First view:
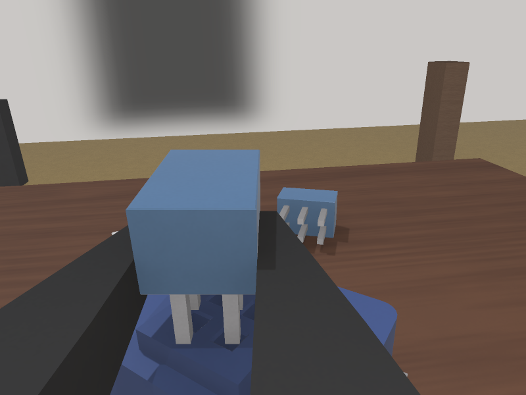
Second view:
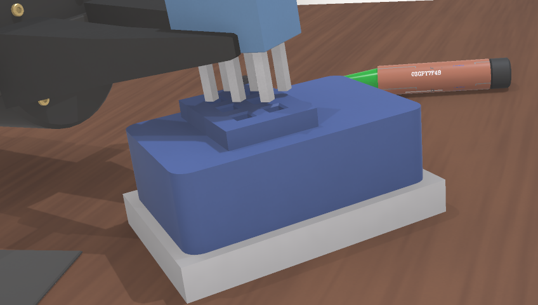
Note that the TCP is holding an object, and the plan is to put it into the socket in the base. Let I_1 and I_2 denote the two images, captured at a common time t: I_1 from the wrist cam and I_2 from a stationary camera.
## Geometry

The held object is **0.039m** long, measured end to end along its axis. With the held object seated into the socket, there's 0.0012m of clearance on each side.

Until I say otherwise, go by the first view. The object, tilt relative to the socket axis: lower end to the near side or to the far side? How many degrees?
3 degrees to the far side
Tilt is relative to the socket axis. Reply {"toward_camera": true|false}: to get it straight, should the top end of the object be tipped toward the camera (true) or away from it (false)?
{"toward_camera": false}
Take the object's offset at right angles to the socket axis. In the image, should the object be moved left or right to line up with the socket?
Right
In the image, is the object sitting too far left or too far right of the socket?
Left
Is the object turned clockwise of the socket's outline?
No.
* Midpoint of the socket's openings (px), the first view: (239, 303)
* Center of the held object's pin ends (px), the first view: (214, 305)
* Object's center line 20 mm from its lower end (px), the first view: (210, 243)
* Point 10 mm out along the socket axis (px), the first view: (237, 273)
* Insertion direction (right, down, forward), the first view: [0.02, 0.93, 0.37]
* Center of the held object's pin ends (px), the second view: (248, 94)
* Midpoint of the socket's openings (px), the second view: (244, 103)
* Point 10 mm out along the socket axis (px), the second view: (240, 76)
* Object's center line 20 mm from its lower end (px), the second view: (238, 40)
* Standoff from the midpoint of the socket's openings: 1.1 mm
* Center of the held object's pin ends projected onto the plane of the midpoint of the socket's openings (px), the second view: (248, 97)
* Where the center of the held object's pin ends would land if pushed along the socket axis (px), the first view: (215, 308)
